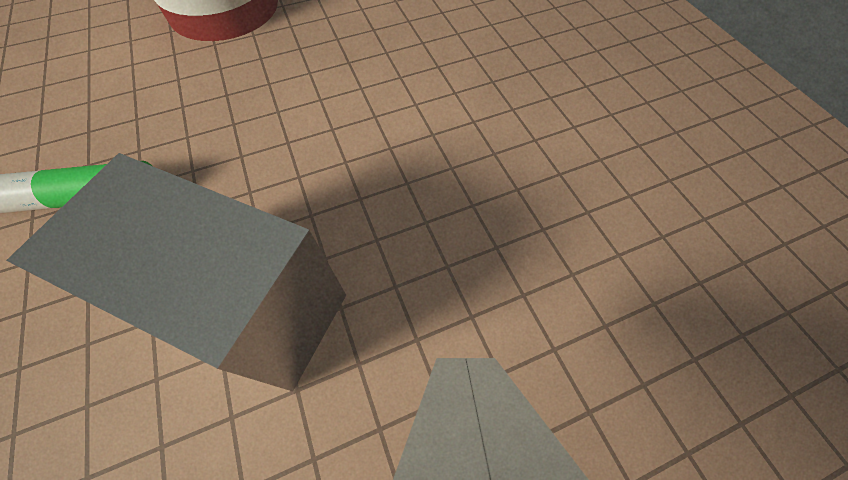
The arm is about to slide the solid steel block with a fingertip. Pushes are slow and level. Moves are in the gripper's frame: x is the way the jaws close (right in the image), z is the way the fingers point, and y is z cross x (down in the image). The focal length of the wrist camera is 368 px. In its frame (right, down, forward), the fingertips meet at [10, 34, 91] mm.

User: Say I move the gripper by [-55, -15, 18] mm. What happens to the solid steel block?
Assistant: It slides along with almost no turn.

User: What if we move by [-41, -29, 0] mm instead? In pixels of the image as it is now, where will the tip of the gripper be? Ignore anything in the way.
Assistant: [278, 272]

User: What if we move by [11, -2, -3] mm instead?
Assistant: [511, 379]

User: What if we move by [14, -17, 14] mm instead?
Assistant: [513, 288]
